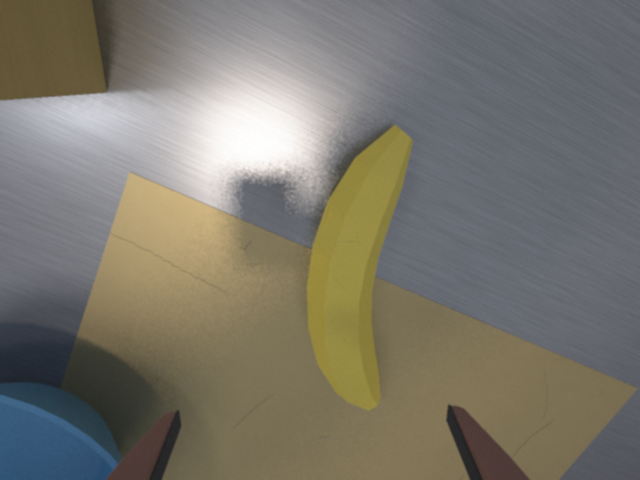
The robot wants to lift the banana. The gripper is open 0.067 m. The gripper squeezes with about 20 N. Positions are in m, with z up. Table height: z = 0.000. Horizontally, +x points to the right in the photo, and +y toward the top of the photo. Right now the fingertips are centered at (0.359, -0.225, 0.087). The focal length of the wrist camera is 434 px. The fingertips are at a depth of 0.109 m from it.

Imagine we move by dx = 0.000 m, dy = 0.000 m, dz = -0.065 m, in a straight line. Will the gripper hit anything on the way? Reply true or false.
false

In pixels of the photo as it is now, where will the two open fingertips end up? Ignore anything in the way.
(226, 296) and (398, 293)
